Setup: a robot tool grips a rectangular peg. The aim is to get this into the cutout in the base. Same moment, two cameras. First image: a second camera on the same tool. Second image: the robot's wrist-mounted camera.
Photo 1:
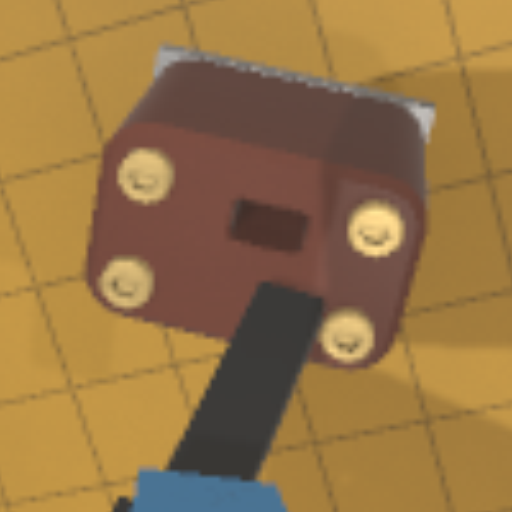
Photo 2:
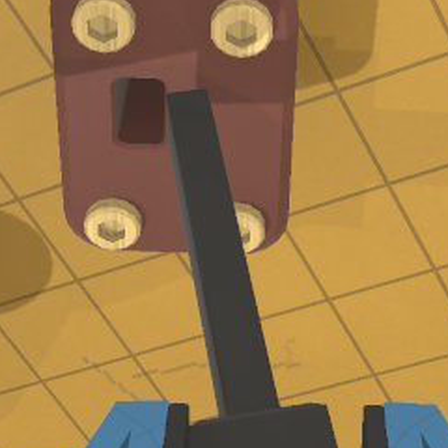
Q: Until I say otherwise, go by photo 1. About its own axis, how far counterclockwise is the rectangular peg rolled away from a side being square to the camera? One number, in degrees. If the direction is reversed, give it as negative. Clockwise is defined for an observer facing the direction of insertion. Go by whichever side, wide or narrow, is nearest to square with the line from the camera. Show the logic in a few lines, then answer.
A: Across its leading end, its midline runs from (257, 294) to (323, 313)
Square to the camera, that would run from (259, 289) to (322, 318)
So it's rolled about 11° counterclockwise
Answer: 11
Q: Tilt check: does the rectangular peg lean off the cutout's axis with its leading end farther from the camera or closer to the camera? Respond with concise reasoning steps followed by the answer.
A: Leading end at (290, 303)
20 mm back along its center line: (233, 428)
If it were straight, that would be at (270, 401)
The difference has a component of 39.8 px farther from the camera
At about 9.4 px/mm, that's 39.8 / 9.4 = 4.2 mm
Its tail end leans asin(4.2 / 20) = 12° that way, so its leading end points closer to the camera
Answer: closer
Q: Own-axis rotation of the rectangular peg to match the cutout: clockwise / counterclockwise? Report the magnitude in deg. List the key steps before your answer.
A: Across its leading end, its midline runs from (257, 294) to (323, 313)
Matched to the cutout, that would run from (258, 293) to (323, 314)
So it's rolled about 2° counterclockwise
Answer: 2° clockwise
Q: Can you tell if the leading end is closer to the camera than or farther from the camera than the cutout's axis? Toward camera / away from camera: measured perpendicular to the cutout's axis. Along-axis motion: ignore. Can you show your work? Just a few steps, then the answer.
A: Photo 1: leading end at (290, 303), cutout at (268, 228)
Photo 2: leading end at (187, 118), cutout at (140, 113)
Let g be the gap along the axis, d the offset away from photo 1's camera, and s the offset to the right in photo 1
s ≈ 4.2 mm
In photo 1 it looks 7.0 mm out along the axis: 0.39 g + 0.92 d - 0.04 s = 7.0
In photo 2 it looks -0.3 mm out along the axis: 0.6 g - 0.12 d - 0.79 s = -0.3
Solving: g = 6.1 mm, d = 5.2 mm
Answer: farther
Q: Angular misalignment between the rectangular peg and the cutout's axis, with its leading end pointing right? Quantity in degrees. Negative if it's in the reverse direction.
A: 8
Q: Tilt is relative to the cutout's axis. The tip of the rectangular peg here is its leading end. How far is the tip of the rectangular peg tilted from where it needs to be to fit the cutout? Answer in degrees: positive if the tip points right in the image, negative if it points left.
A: +8°
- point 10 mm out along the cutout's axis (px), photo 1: (257, 265)
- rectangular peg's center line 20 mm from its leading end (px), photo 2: (222, 284)
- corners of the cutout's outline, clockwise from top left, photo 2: (114, 79), (164, 81), (165, 147), (116, 145)
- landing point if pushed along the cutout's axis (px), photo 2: (192, 81)
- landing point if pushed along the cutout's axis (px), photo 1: (295, 279)
